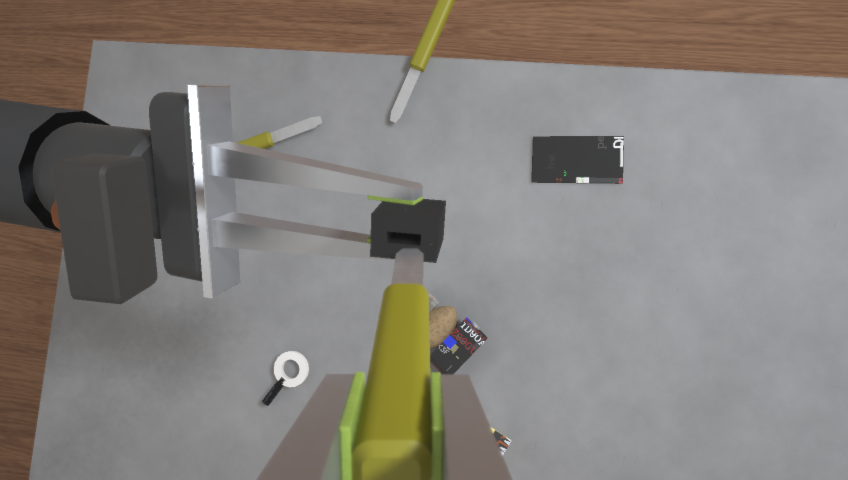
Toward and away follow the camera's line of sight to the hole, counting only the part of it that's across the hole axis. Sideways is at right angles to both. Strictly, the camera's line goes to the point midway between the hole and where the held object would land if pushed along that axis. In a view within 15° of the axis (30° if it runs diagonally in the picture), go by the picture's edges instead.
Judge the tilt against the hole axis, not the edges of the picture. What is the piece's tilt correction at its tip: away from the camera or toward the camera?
The tip needs 4° toward the camera.

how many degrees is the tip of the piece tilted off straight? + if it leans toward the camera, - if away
-4°

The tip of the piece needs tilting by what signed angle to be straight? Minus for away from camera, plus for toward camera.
+4°

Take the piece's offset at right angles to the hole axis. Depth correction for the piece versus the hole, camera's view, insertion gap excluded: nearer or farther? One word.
nearer

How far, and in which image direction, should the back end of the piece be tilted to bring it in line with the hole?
6° to the left

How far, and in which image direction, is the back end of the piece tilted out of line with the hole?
6° to the right

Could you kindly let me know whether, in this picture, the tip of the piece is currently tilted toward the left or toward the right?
The tip is tilted toward the left.

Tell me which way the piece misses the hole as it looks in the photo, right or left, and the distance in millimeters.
Right, 4.3 millimeters

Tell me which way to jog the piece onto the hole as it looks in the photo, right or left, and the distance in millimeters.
Left, 4.3 millimeters

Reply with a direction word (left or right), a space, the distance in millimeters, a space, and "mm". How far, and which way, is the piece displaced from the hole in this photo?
right 4.3 mm
